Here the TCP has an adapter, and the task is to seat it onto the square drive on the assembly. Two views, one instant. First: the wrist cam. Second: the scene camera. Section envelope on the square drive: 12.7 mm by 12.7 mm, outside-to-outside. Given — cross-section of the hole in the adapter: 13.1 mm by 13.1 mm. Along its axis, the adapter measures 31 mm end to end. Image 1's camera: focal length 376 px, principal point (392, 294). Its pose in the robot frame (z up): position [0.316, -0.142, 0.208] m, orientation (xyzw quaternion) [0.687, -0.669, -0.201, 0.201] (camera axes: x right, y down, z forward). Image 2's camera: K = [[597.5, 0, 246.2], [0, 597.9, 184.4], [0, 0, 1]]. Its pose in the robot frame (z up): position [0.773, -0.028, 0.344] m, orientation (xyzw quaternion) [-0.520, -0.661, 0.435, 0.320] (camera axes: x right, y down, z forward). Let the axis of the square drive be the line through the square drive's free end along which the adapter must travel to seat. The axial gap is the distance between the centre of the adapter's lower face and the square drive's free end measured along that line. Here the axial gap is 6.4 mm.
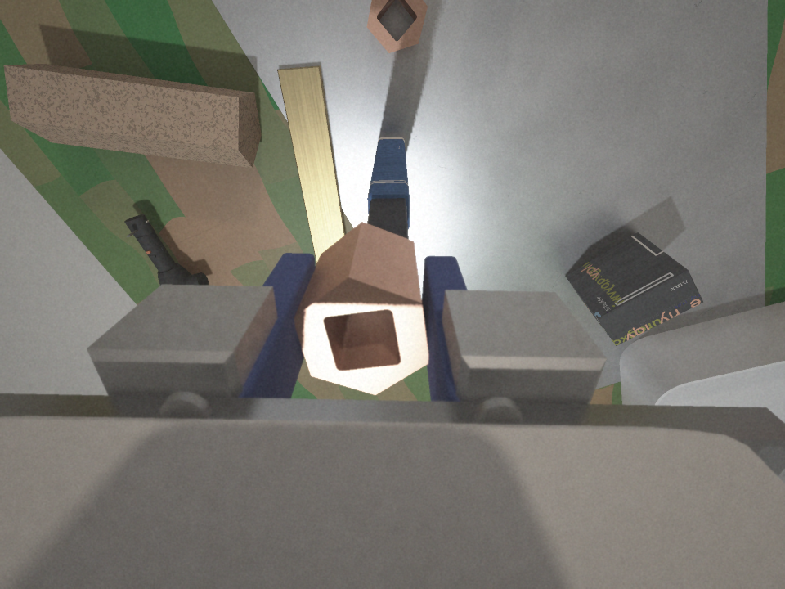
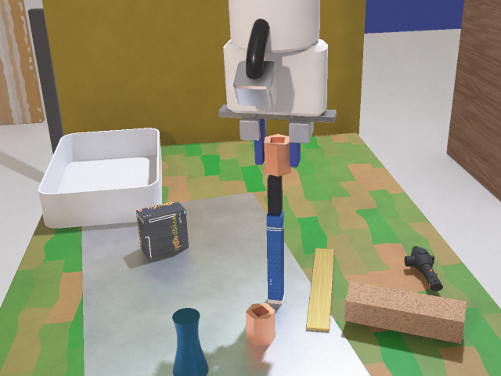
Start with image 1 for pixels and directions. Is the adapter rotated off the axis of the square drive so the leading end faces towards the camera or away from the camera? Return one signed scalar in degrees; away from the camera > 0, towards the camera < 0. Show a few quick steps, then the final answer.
Leading end at (371, 271)
30 mm back along its center line: (363, 339)
If it were straight, that would be at (363, 347)
The difference has a component of 8.0 px towards the camera
At about 3.96 px/mm, that's 8.0 / 3.96 = 2.0 mm
Its back end leans asin(2.0 / 30) = 4° that way, so its leading end points away from the camera
So: 4

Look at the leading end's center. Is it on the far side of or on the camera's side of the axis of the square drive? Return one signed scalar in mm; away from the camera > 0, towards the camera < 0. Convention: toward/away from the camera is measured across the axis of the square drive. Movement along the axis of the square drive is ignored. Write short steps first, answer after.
Image 1: leading end at (371, 271), square drive at (386, 266)
Image 2: leading end at (278, 170), square drive at (274, 175)
Let g be the gap along the axis, d the offset away from image 1's camera, and s the offset to the right in image 1
s ≈ -3.9 mm
In image 1 it looks 1.5 mm out along the axis: 0.48 g + 0.88 d + 0.03 s = 1.5
In image 2 it looks 4.8 mm out along the axis: 0.92 g + 0.39 d + 0.11 s = 4.8
Solving: g = 6.4 mm, d = -1.6 mm
So: -1.6

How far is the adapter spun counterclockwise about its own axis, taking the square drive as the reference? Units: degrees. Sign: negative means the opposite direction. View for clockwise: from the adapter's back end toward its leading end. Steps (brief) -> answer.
Across its leading end, its midline runs from (327, 277) to (417, 265)
Matched to the square drive, that would run from (326, 272) to (417, 270)
So it's rolled about 7° counterclockwise
So: 7
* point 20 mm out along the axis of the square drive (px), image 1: (385, 307)
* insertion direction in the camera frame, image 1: [0.01, -0.54, 0.84]
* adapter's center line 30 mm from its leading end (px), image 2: (277, 140)
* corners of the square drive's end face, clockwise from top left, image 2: (270, 172), (281, 173), (279, 177), (268, 177)
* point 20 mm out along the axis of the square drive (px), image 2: (274, 155)
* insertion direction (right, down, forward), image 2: [0.03, 0.91, 0.42]
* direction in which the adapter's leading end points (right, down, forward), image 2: [0.05, 0.88, 0.47]
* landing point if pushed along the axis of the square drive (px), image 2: (278, 176)
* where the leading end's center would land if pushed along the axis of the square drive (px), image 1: (373, 260)
